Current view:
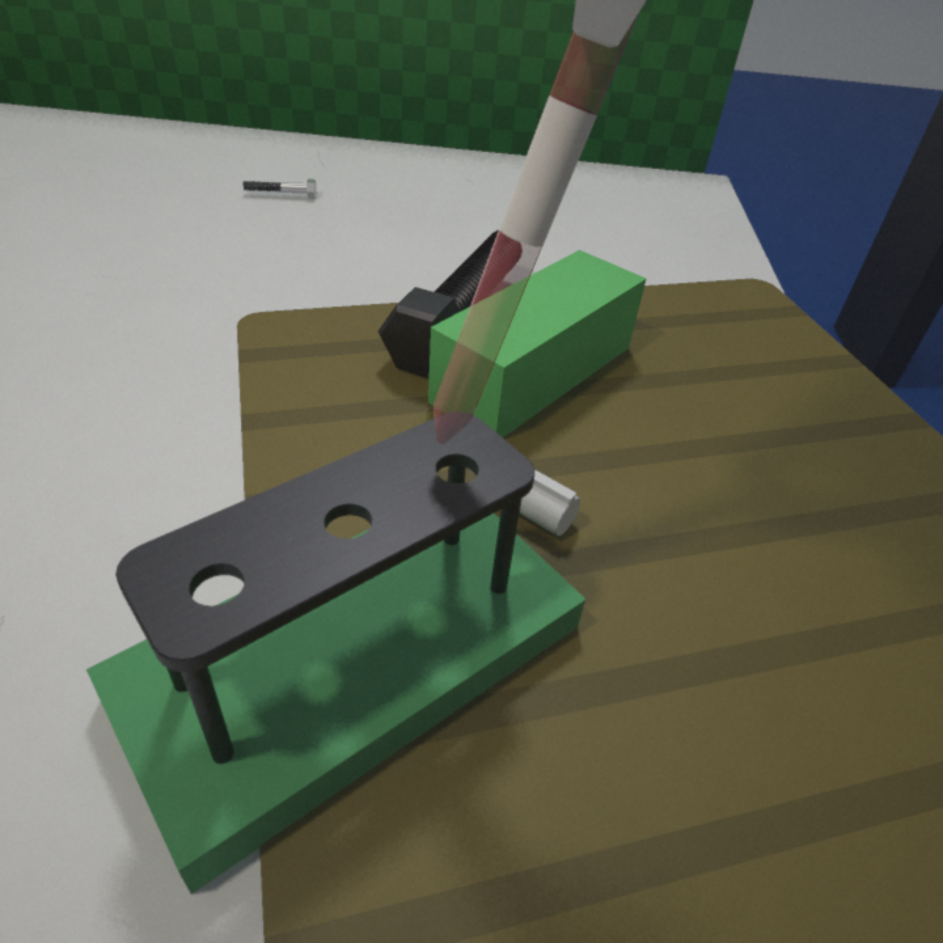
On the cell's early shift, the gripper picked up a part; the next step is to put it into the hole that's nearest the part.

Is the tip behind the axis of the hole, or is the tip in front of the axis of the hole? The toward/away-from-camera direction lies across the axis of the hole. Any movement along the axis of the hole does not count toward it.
Behind
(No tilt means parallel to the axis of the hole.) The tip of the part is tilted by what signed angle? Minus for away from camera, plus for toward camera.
+10°
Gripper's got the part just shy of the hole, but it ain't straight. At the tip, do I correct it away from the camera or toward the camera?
Away
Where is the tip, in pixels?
(441, 441)
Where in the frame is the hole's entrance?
(457, 468)
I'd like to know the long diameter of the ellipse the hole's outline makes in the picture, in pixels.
44
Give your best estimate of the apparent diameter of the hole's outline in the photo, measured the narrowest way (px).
29
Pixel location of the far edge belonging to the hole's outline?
(457, 453)
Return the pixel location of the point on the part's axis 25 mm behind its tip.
(476, 351)
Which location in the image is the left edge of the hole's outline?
(435, 466)
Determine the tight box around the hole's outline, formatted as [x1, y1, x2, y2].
[435, 453, 478, 483]
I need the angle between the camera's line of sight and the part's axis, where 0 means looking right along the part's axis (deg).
61
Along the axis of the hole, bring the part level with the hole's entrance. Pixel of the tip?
(439, 464)
